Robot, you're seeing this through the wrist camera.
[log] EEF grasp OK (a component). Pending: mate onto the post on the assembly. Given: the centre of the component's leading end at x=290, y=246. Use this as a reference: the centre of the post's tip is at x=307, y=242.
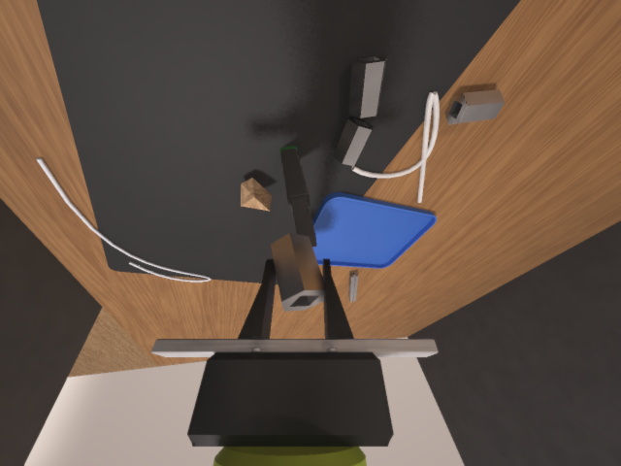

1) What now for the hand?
Tilt the component's back end 5° left and 2° closer to the camera, pivoting on its leading end. Turn it 35° counterclockwise, as seen from its back end. Shift the component 12.0 mm right and 3.5 mm farther from the camera. Then push it straight on.
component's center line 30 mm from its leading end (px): x=301, y=286
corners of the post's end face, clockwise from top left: x=297, y=238, x=315, y=235, x=316, y=246, x=299, y=249
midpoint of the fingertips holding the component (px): x=299, y=261
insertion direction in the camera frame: [-0.17, -0.74, 0.65]
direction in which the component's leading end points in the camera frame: [-0.26, -0.75, 0.61]
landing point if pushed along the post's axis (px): x=290, y=242
